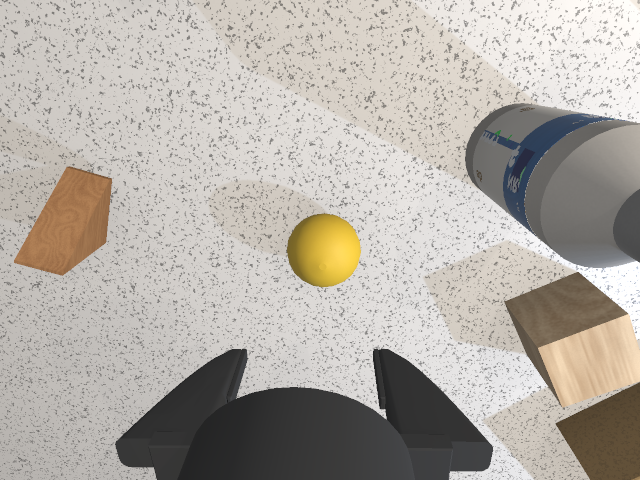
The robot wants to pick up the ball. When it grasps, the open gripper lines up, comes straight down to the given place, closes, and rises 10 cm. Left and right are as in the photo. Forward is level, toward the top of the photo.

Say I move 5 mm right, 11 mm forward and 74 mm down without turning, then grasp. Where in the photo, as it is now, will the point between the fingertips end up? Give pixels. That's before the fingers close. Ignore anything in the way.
[324, 257]

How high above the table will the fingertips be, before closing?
27 mm

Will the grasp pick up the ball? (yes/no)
yes

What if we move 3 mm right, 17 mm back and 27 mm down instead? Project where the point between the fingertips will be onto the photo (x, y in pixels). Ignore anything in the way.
[319, 346]

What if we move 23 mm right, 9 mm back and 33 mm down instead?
[358, 327]

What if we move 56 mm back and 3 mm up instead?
[310, 452]
